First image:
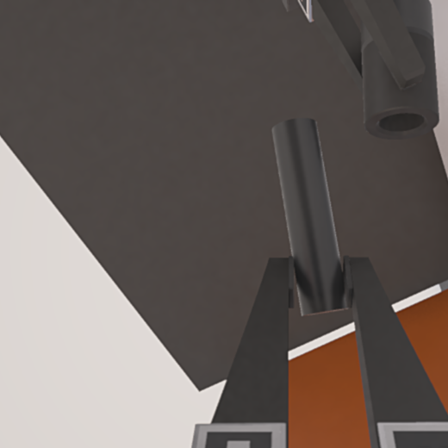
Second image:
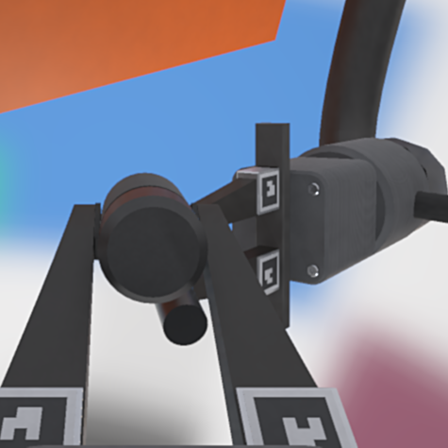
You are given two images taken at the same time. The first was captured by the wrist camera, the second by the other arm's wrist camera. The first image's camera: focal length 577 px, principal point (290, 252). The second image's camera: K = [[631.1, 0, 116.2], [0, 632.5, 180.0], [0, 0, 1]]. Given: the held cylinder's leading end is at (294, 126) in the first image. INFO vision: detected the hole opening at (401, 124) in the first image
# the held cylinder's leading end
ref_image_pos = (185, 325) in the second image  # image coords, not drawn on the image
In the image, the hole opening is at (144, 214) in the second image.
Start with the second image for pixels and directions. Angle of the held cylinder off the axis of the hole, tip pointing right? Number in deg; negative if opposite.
3
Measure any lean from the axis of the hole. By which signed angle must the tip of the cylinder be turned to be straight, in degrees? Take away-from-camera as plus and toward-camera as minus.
-10°
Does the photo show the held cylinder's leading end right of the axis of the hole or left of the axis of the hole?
Right
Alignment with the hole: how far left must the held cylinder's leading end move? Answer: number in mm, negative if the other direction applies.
3
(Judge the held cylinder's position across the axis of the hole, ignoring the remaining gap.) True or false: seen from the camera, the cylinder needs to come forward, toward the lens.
True
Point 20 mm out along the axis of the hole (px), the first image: (404, 187)
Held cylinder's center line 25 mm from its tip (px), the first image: (308, 212)
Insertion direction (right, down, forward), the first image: [0.00, -0.97, 0.23]
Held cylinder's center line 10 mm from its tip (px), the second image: (178, 308)
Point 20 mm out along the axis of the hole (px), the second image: (141, 202)
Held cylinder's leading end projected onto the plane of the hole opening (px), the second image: (187, 332)
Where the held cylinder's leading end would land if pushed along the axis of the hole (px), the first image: (294, 108)
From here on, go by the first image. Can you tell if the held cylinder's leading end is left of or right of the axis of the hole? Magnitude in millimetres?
Left, 31 mm
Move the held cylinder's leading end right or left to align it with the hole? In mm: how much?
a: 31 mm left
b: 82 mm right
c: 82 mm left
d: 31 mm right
d
